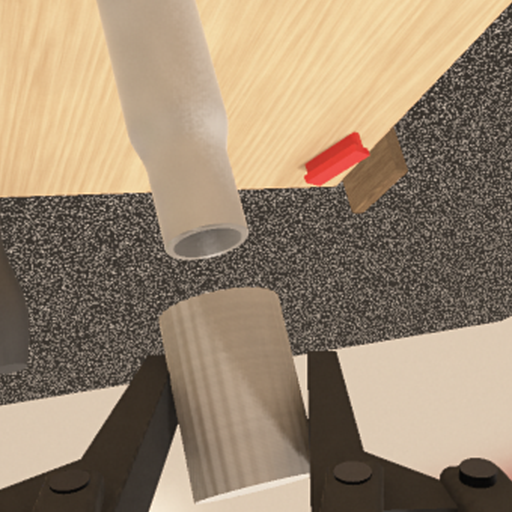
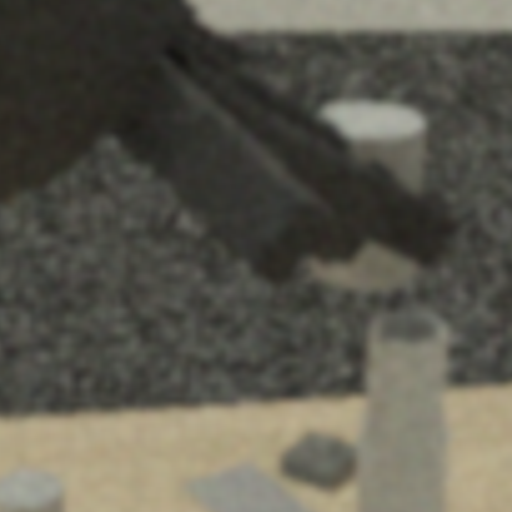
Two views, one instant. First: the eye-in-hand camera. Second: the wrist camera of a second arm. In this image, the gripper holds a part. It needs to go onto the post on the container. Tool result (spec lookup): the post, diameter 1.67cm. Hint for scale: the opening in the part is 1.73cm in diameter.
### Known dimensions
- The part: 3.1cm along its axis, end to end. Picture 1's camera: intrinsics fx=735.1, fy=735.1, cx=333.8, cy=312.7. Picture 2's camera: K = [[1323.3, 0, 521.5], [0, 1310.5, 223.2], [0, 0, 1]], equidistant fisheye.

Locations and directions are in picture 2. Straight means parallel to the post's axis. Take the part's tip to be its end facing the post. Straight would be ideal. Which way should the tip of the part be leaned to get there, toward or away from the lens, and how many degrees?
Toward the lens, 2°
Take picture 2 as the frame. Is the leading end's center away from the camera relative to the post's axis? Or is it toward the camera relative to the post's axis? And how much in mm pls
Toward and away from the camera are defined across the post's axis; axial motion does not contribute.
Toward, 8.3 mm
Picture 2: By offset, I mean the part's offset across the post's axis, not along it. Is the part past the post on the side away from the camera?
No
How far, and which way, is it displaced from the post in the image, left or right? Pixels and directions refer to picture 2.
9.6 mm left
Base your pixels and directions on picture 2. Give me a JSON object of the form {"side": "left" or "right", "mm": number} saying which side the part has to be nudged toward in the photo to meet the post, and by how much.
{"side": "right", "mm": 9.6}
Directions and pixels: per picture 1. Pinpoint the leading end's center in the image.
(219, 309)
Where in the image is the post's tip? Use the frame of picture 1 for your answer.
(208, 243)
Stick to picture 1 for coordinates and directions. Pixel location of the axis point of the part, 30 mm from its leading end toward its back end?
(256, 479)
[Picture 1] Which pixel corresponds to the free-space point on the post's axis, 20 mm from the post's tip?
(232, 338)
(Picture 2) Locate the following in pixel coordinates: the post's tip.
(408, 327)
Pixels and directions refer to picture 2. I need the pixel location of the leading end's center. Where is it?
(364, 266)
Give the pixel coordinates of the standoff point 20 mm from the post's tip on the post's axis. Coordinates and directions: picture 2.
(412, 241)
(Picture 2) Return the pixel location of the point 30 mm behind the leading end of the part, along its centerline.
(370, 126)
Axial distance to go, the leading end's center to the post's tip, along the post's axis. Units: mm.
17.4 mm
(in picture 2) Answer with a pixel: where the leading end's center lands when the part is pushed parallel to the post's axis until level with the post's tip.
(361, 343)
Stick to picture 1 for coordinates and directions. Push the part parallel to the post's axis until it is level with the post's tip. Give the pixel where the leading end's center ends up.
(196, 219)
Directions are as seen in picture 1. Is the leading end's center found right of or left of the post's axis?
Left
